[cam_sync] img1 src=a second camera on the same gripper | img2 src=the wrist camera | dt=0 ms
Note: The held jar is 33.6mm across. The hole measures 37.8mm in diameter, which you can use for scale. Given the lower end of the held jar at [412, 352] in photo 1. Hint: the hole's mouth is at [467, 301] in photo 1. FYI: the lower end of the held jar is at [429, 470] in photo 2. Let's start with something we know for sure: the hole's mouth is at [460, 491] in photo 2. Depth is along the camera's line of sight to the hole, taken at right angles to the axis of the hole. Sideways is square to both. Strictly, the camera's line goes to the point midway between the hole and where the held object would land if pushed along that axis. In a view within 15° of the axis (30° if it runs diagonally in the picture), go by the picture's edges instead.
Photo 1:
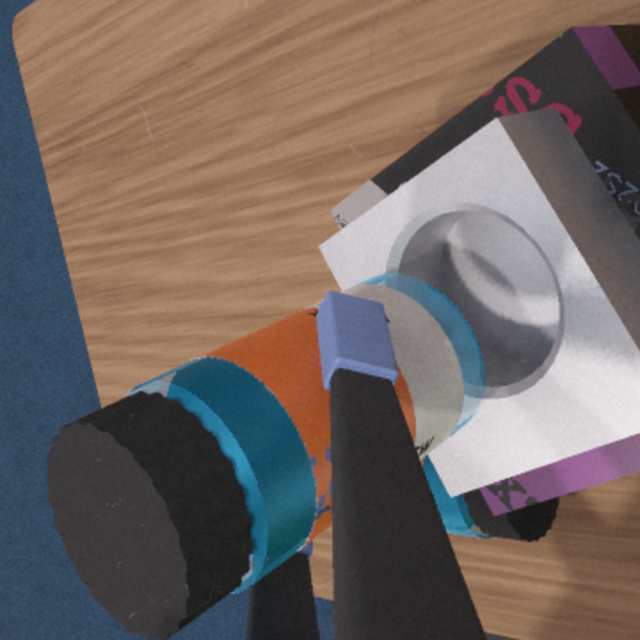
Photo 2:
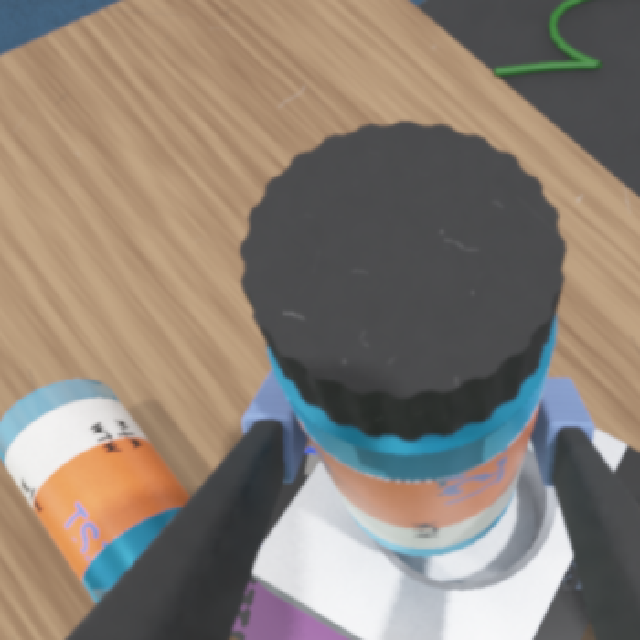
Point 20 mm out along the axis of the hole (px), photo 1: [412, 326]
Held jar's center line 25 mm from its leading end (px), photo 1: [334, 399]
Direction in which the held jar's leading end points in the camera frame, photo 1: [0.70, -0.22, 0.67]
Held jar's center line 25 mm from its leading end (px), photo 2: [424, 424]
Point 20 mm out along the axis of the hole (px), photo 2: [466, 459]
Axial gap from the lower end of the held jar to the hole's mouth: 16.9 mm
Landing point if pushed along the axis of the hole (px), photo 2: [427, 495]
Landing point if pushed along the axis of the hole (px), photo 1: [458, 330]
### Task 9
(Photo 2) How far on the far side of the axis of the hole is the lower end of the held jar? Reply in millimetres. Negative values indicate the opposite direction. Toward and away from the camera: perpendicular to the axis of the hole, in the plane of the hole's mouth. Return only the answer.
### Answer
-1.8
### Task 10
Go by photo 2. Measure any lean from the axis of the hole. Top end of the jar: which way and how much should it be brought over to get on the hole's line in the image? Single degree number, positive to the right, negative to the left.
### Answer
3°
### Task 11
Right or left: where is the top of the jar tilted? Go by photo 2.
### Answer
left
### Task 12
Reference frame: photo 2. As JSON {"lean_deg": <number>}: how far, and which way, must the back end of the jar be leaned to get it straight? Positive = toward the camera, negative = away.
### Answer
{"lean_deg": -2}
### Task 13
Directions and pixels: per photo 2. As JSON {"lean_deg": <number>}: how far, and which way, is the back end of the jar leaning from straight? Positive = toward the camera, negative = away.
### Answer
{"lean_deg": 2}
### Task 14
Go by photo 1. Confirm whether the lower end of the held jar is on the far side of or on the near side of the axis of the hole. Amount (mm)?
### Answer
5.3 mm to the far side
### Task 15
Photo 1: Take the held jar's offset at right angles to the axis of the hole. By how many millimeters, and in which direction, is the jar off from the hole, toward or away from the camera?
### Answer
5.3 mm away from the camera
